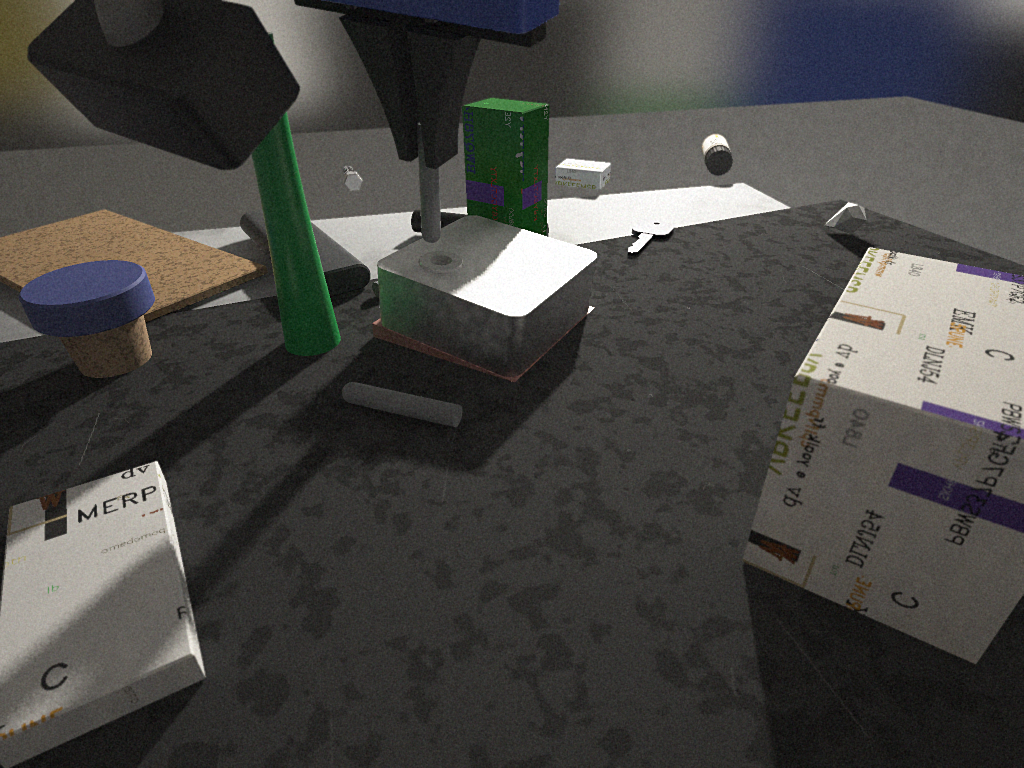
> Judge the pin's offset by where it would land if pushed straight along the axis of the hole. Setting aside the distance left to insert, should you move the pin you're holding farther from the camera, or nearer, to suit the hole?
Nearer
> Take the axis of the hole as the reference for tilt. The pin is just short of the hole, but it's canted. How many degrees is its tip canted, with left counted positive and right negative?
-2°
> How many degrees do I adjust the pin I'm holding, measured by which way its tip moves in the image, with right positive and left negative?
-2°
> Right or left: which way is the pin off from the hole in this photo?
It's off to the left.
